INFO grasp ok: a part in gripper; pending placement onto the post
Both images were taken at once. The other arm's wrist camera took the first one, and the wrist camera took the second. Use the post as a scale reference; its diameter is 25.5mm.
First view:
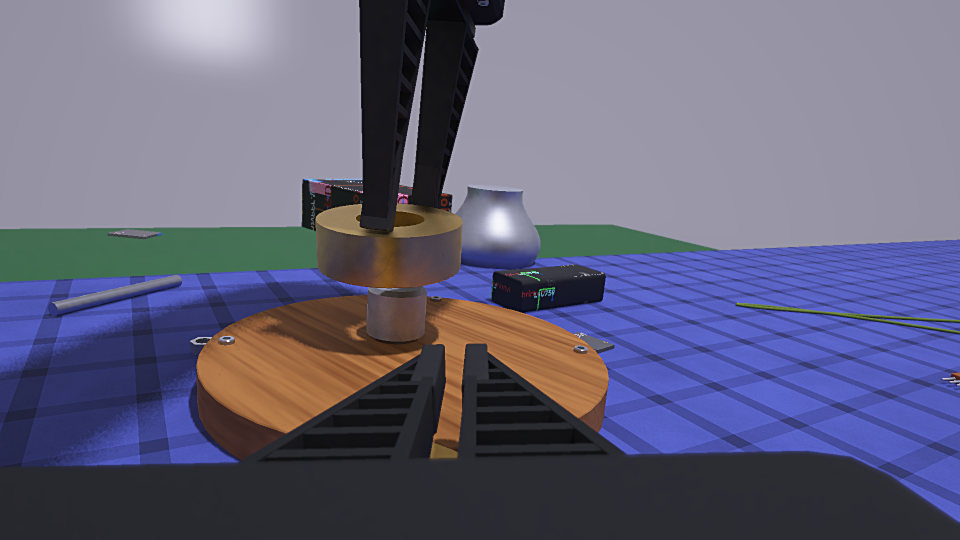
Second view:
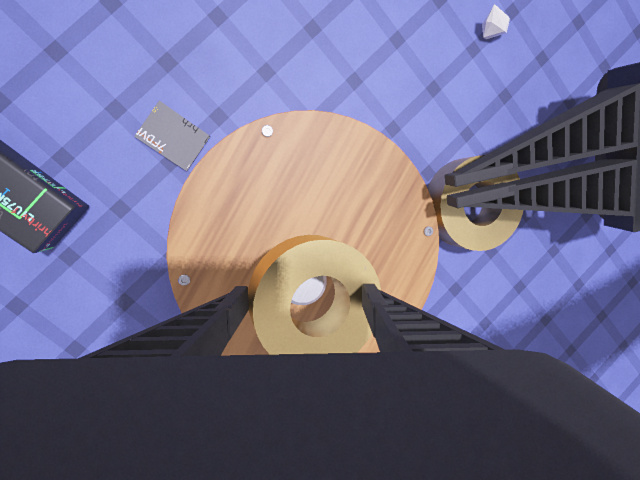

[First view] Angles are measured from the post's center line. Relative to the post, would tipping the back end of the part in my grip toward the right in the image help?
Yes
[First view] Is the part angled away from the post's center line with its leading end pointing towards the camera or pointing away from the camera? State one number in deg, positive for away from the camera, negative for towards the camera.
5
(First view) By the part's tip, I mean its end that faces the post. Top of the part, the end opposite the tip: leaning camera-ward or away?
Camera-ward
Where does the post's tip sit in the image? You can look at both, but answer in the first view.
(397, 285)
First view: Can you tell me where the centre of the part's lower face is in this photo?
(390, 264)
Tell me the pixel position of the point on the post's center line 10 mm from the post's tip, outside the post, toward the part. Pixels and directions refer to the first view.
(399, 262)
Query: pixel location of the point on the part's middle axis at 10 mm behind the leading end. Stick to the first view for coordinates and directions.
(390, 241)
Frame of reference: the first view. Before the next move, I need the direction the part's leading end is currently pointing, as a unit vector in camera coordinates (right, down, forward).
[-0.06, 0.95, 0.31]
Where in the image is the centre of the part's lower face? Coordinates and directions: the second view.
(308, 294)
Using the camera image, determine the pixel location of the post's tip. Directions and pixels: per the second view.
(303, 282)
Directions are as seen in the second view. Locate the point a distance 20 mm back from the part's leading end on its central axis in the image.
(320, 306)
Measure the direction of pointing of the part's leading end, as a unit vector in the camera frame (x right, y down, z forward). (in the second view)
[-0.31, -0.13, 0.94]
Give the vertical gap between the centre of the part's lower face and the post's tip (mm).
9 mm
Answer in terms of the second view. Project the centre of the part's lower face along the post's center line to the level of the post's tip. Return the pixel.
(305, 289)
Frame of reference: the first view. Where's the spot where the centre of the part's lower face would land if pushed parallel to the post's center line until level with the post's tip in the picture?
(389, 284)
